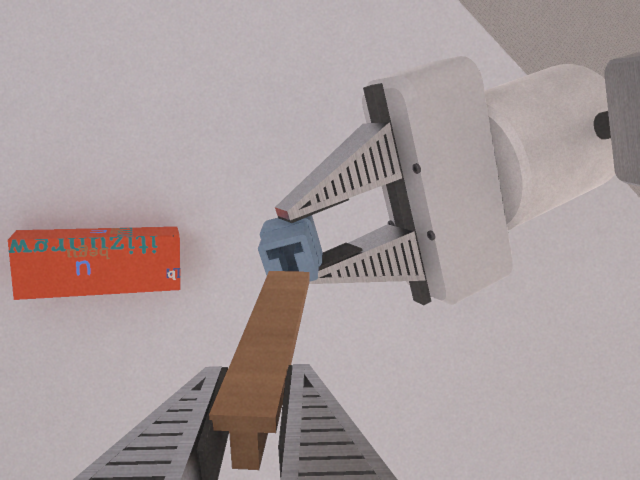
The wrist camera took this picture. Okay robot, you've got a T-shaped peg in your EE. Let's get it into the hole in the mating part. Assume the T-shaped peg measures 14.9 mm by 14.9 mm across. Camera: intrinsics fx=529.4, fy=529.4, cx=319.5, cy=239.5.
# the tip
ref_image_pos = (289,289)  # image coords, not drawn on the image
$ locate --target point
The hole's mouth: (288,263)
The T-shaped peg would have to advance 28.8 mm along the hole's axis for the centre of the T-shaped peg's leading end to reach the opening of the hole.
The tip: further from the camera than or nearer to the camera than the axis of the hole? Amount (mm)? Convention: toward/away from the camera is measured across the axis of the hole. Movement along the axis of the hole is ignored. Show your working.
Tip at (289,289), hole at (288,263)
Gap along the axis ≈ 28.8 mm
Pushed straight in, it lands at (294,261)
Its miss has a component of 2.1 px nearer to the camera
Scale that way ≈ 2.2 px/mm
Offset = 2.1 / 2.2 = 1.0 mm
Answer: nearer, 1.0 mm
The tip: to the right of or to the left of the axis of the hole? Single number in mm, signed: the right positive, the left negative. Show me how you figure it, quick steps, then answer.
Tip at (289,289), hole at (288,263)
Gap along the axis ≈ 28.8 mm
Pushed straight in, it lands at (294,261)
Its miss has a component of 5.7 px to the right
Scale that way ≈ 2.36 px/mm
Offset = 5.7 / 2.36 = 2.4 mm
Answer: 2.4
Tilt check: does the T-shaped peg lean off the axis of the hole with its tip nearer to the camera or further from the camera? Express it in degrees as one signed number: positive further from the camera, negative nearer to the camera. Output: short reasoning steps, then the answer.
Tip at (289,289)
50 mm back along its center line: (267,364)
If it were straight, that would be at (277,362)
The difference has a component of 4.1 px further from the camera
At about 3.08 px/mm, that's 4.1 / 3.08 = 1.3 mm
Its rear end leans asin(1.3 / 50) = 1° that way, so its tip points nearer to the camera
Answer: -1
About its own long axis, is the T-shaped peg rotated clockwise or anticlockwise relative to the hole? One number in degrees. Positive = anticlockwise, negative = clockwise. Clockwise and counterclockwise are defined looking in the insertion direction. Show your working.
Across its tip, its midline runs from (269,289) to (309,290)
Matched to the hole, that would run from (270,294) to (308,285)
So it's rolled about 15° clockwise
Answer: -15
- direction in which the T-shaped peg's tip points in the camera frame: [0.07, -0.34, 0.94]
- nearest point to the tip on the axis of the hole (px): (282,291)
